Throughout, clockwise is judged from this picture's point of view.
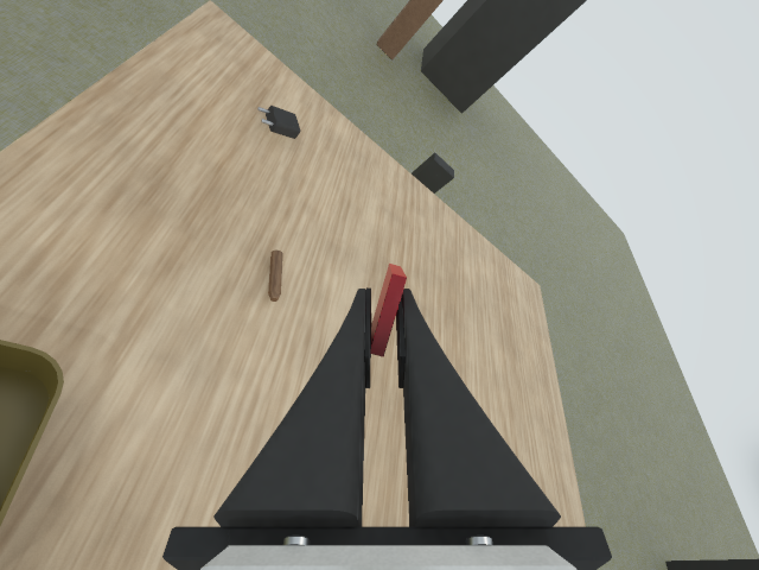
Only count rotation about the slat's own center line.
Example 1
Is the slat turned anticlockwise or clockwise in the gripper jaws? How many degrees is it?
16 deg clockwise

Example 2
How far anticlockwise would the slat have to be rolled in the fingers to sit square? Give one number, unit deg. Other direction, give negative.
+16
